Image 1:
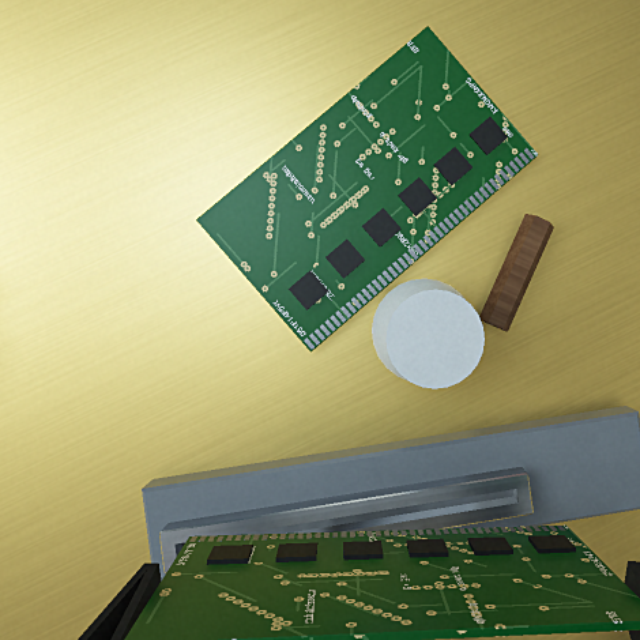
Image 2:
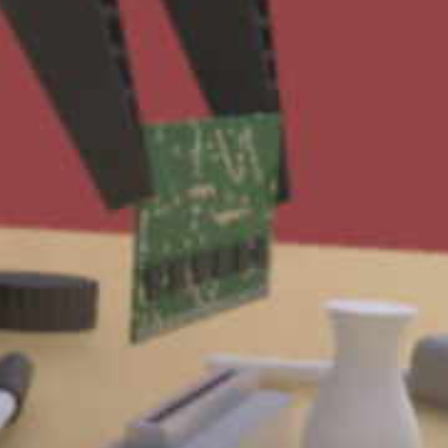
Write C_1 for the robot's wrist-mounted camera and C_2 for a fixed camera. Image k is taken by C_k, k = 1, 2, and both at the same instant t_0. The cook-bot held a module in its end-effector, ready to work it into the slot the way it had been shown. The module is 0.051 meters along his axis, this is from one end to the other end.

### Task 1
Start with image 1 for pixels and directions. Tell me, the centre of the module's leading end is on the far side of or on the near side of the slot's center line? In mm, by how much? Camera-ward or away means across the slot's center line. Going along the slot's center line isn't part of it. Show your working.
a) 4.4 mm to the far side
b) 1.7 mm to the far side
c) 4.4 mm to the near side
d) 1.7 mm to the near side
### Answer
Image 1: leading end at [383, 533], slot at [349, 523]
Image 2: leading end at [205, 318], slot at [198, 393]
Let g be the gap along the axis, d the offset away from image 1's camera, and s the offset to the right in image 1
s ≈ 8.5 mm
In image 1 it looks 1.8 mm out along the axis: 0.31 g + 0.95 d - 0.07 s = 1.8
In image 2 it looks 19.2 mm out along the axis: 0.98 g + 0.07 d - 0.16 s = 19.2
Solving: g = 21.3 mm, d = -4.4 mm
Answer: c
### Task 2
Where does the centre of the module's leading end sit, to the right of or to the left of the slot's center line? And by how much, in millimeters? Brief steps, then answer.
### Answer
Leading end at [383, 533], slot at [349, 523]
Gap along the axis ≈ 21.2 mm
Pushed straight in, it lands at [382, 506]
Its miss has a component of 32.1 px right
Scale that way ≈ 3.76 px/mm
Offset = 32.1 / 3.76 = 8.5 mm
Answer: Right, 8.5 mm
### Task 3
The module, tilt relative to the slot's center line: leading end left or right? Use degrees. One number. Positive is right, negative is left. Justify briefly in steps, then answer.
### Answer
Leading end at [383, 533]
50 mm back along its center line: [401, 634]
If it were straight, that would be at [388, 637]
The difference has a component of 13.2 px right
At about 6.02 px/mm, that's 13.2 / 6.02 = 2.2 mm
Its back end leans asin(2.2 / 50) = 3° that way, so its leading end points left
Answer: -3
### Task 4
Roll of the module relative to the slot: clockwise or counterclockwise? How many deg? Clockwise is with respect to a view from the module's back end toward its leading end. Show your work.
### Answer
Across its leading end, its midline runs from [199, 539] to [557, 528]
Matched to the slot, that would run from [200, 566] to [555, 502]
So it's rolled about 8° clockwise
Answer: Clockwise, 8°
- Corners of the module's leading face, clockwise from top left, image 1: [199, 535], [557, 525], [557, 531], [199, 542]
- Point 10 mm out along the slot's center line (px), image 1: [348, 536]
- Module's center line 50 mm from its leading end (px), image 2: [217, 122]
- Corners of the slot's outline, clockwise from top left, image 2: [143, 422], [230, 368], [243, 369], [158, 423]
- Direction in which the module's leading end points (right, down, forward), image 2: [-0.05, 0.98, 0.19]
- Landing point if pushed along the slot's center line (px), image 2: [200, 400]
